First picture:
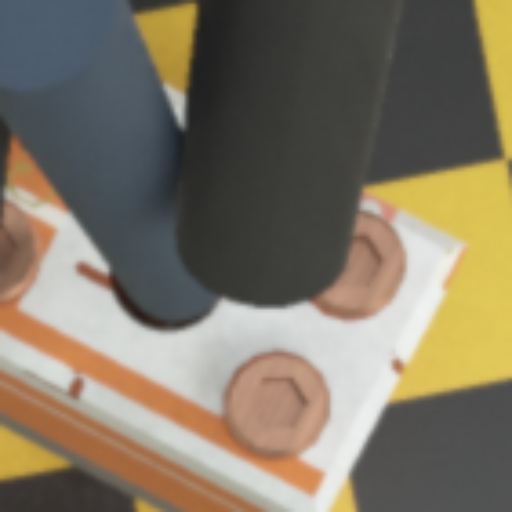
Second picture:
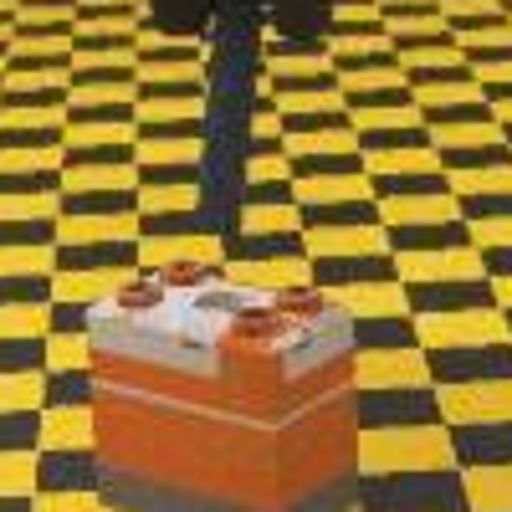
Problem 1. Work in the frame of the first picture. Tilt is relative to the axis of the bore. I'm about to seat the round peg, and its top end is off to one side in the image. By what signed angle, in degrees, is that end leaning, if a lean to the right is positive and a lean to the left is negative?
-8°
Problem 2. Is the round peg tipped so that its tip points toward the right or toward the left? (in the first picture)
Its tip points toward the right.
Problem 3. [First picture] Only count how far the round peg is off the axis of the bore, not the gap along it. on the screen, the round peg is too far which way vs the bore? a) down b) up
a
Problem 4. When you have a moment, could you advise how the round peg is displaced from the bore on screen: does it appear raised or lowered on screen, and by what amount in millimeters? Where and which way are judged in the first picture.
Lowered, 1 mm
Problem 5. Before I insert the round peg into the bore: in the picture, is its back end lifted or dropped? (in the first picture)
Dropped
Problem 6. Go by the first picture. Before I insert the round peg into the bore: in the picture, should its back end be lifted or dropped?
Lifted
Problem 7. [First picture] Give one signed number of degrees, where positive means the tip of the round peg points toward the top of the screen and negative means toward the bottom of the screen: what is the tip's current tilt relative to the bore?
3
